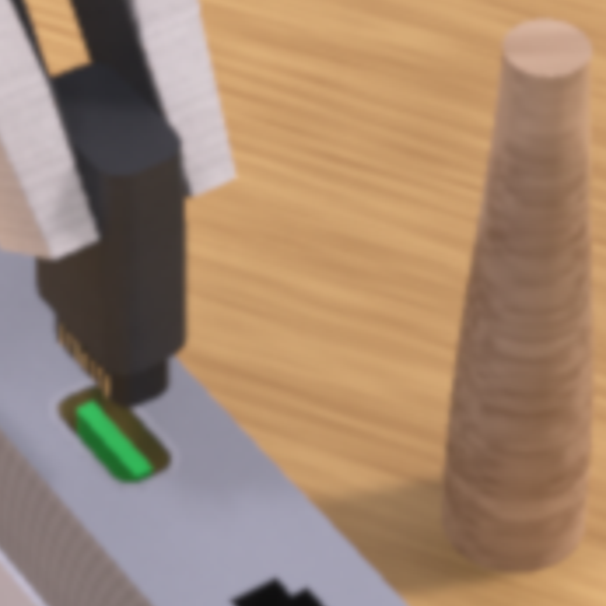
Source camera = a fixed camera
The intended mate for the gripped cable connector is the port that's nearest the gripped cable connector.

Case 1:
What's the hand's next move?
It's lined up and straight, so guide it straight in.

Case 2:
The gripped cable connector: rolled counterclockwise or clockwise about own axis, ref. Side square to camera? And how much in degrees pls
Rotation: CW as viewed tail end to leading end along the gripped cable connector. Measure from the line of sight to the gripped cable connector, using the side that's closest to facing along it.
31° counterclockwise

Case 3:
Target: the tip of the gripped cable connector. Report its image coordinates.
[112, 360]

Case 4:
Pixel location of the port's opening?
[114, 434]

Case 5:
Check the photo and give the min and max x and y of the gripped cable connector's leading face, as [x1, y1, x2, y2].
[55, 313, 169, 409]

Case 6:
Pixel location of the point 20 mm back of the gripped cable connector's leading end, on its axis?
[109, 239]

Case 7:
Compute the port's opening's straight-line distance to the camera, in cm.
47.2 cm

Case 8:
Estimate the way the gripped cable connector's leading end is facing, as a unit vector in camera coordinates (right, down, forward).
[-0.01, 0.78, 0.62]

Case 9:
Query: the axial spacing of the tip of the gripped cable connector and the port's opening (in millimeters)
12.6

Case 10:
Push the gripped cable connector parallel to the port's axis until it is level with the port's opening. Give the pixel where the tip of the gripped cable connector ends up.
[113, 433]
